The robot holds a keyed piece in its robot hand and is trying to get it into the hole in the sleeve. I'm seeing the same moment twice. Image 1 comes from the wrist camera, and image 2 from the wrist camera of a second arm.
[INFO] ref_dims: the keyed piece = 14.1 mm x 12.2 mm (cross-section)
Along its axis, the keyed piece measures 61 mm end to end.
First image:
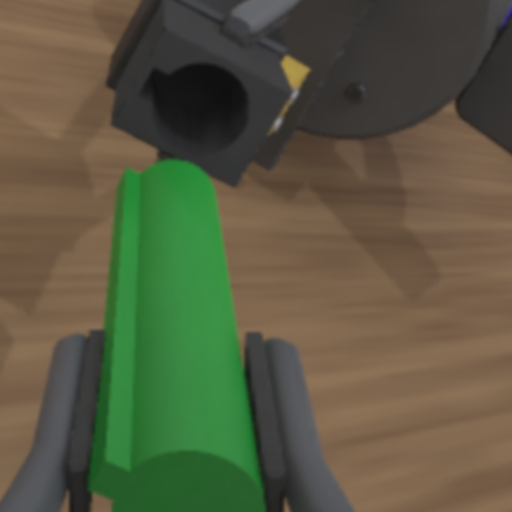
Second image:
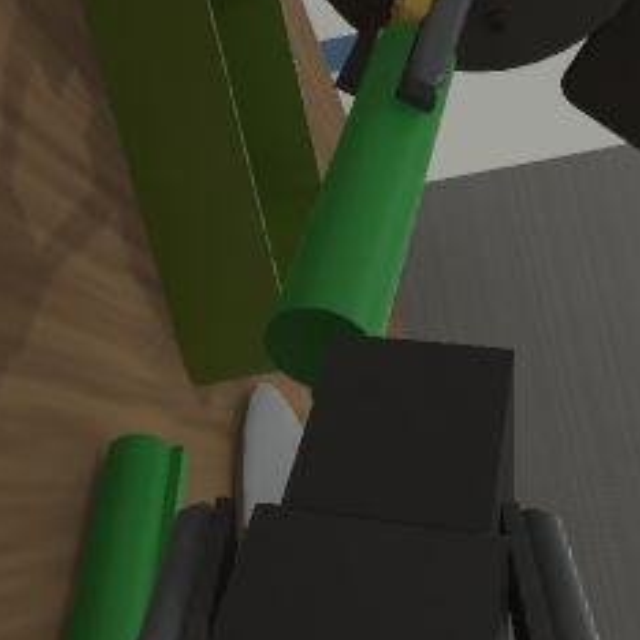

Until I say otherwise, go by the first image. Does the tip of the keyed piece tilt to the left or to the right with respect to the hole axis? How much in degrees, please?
left, 1°
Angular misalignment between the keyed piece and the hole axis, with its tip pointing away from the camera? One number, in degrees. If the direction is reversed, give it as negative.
0
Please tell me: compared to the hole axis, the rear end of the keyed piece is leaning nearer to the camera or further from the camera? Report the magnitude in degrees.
0°
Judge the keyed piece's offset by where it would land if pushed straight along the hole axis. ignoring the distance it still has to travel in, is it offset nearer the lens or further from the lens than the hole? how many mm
further from the lens, 11.4 mm
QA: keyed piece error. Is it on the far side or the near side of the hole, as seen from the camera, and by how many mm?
Far side, 11.4 mm
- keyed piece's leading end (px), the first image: (172,200)
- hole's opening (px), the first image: (200,109)
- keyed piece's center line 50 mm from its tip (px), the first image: (183,425)
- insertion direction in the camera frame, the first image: [0.07, -0.29, 0.96]
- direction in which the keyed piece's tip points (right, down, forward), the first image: [0.06, -0.29, 0.95]
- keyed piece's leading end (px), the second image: (319,350)
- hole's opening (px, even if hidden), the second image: (428,414)
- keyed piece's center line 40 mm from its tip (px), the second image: (388,137)
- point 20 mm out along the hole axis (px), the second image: (455,282)
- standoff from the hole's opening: 5.3 mm
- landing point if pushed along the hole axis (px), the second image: (307,387)
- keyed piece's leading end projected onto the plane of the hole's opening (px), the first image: (172,185)
